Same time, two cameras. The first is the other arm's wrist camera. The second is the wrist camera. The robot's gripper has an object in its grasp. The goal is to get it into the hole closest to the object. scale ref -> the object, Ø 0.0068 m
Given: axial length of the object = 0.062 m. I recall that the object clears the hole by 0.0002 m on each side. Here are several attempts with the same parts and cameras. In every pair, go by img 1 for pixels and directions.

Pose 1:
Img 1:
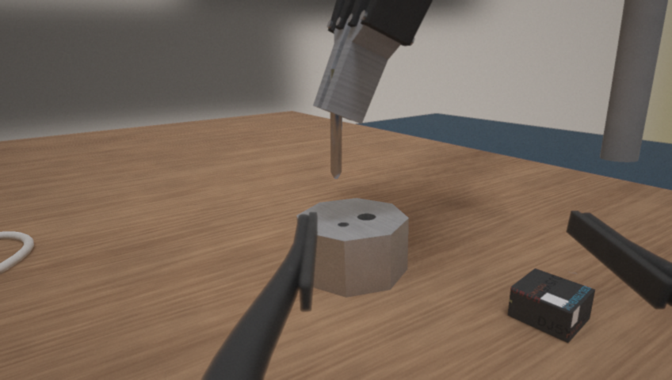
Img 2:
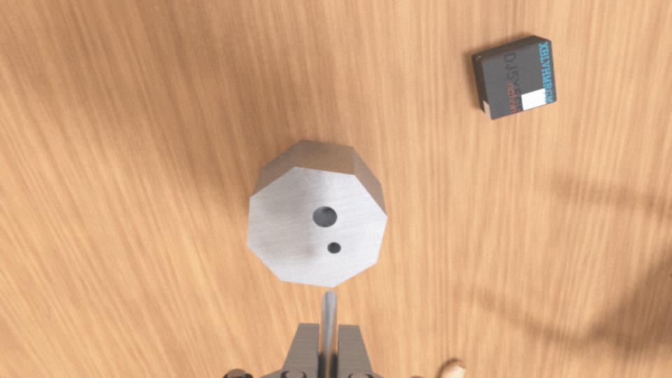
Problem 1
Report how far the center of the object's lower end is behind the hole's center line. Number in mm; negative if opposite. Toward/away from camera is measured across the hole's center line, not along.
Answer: 0
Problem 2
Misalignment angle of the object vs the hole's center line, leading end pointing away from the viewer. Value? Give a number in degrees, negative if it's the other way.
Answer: -1
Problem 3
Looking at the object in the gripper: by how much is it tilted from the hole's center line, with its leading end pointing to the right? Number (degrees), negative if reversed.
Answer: -2
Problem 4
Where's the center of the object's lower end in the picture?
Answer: (336, 178)

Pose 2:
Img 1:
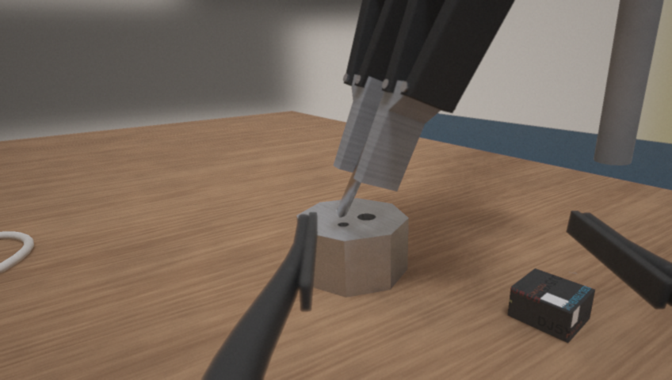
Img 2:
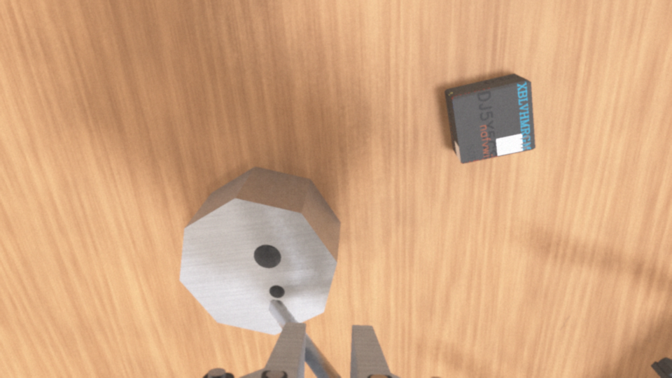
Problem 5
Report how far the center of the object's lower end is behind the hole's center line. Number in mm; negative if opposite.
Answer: 0
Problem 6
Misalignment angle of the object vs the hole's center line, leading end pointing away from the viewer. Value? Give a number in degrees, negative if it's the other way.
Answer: +30
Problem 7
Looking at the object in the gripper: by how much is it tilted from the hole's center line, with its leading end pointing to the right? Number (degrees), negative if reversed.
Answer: -17
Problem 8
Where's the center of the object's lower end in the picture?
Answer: (340, 216)

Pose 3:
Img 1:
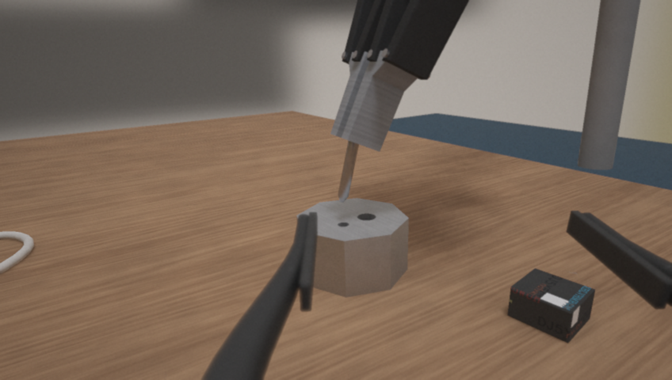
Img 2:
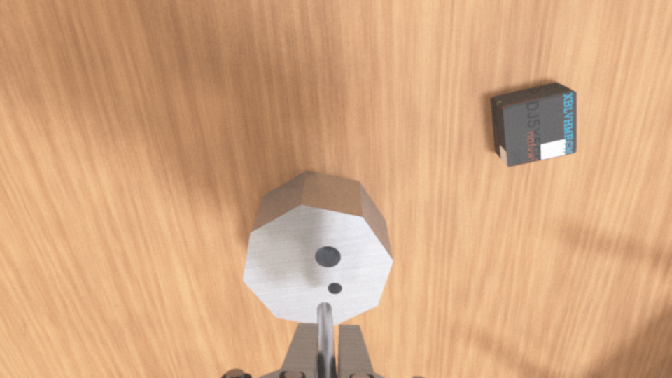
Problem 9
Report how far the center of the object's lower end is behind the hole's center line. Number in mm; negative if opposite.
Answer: +5
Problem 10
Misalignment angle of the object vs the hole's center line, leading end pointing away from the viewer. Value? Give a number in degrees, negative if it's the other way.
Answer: -3
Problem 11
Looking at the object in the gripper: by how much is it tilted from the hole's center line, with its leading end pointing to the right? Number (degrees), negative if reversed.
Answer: -13
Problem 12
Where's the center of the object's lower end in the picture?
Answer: (341, 201)
